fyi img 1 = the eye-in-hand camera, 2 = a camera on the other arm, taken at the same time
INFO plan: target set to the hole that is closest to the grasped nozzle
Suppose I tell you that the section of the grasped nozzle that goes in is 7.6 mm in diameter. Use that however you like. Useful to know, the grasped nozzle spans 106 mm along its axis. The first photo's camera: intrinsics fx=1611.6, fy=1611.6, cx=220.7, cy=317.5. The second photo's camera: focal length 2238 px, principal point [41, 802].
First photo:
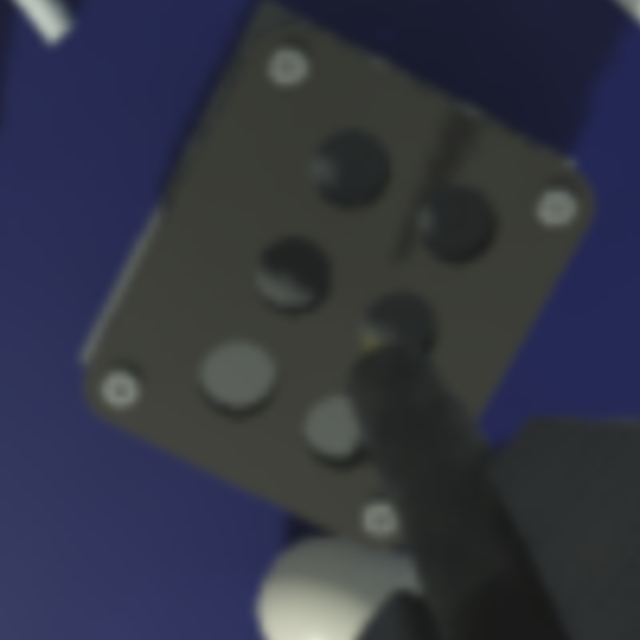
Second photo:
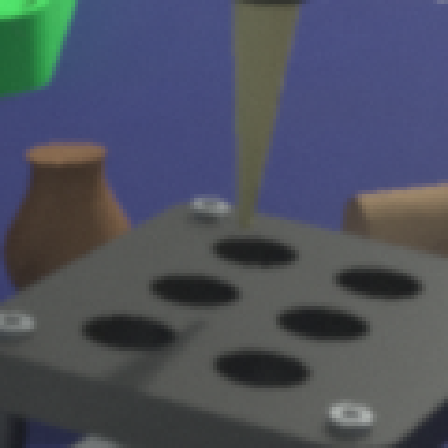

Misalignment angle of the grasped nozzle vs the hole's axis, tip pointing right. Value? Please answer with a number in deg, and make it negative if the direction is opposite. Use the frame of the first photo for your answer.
-1.1

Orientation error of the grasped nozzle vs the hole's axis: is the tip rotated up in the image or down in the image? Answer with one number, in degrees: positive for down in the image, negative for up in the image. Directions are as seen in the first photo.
1.5
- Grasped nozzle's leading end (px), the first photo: [369, 341]
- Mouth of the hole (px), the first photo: [400, 330]
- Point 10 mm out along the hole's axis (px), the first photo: [408, 347]
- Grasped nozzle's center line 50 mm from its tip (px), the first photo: [420, 438]
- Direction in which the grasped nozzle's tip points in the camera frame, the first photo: [-0.02, -0.19, 0.98]
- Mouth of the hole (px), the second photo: [194, 290]
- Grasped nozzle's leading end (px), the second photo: [244, 227]
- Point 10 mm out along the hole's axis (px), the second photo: [203, 208]
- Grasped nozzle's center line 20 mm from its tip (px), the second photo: [261, 54]
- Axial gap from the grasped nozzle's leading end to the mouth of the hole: 0.8 cm
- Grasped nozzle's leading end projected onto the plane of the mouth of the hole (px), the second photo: [237, 294]
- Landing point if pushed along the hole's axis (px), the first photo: [363, 327]

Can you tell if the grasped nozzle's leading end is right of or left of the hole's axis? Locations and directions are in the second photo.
Right

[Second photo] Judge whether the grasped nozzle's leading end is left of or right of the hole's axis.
Right
